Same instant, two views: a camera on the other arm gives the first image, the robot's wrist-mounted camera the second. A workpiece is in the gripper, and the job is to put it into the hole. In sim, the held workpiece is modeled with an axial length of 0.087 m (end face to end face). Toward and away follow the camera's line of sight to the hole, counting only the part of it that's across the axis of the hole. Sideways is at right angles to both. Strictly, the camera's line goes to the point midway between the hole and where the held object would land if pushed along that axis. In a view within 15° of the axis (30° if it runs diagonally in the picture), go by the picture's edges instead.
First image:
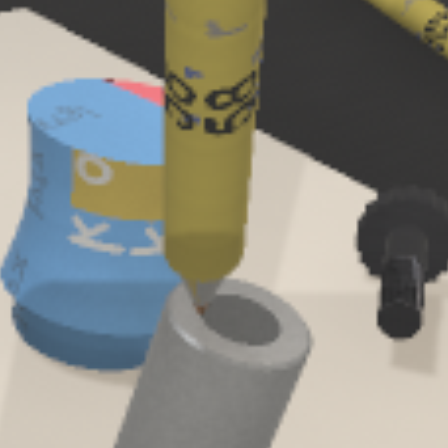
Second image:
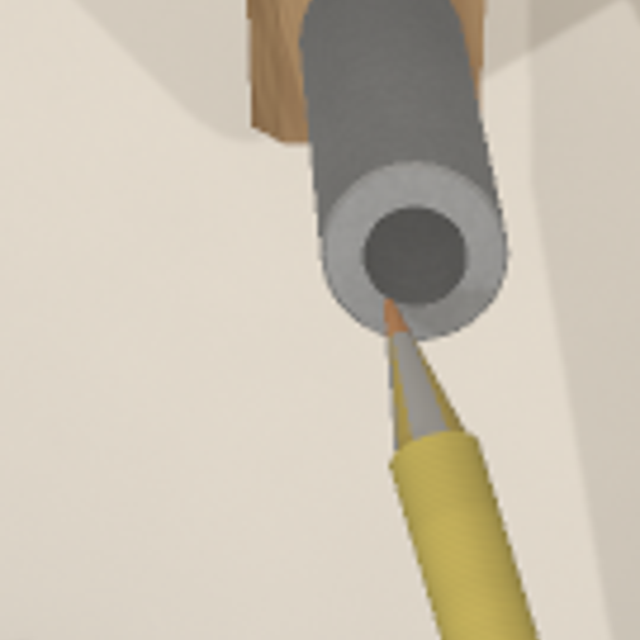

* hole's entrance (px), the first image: (240,319)
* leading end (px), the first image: (200,311)
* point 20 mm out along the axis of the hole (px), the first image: (306,148)
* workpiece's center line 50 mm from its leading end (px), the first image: (214,16)
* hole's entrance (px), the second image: (415,257)
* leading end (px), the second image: (388,301)
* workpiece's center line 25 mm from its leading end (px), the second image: (475,590)
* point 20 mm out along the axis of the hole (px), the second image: (437,396)
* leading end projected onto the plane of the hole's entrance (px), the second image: (388,298)
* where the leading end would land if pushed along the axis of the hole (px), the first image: (199,313)
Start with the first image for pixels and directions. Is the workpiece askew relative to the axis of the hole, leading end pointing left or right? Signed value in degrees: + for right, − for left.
7
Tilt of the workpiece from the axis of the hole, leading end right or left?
right
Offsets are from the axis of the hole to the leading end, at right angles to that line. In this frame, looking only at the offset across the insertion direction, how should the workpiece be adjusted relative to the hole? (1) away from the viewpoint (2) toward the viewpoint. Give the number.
1
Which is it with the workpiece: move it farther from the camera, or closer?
Move it farther from the camera, 1.6 mm.
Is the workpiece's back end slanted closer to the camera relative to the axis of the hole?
yes
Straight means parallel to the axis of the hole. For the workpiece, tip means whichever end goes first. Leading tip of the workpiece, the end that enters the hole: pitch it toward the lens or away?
Toward the lens
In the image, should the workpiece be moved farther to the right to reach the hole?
Yes
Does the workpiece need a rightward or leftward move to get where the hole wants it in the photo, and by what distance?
Rightward, 3.8 mm
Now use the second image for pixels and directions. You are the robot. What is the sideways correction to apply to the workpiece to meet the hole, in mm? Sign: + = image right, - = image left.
+2.6 mm
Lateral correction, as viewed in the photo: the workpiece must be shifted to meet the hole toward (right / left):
Right
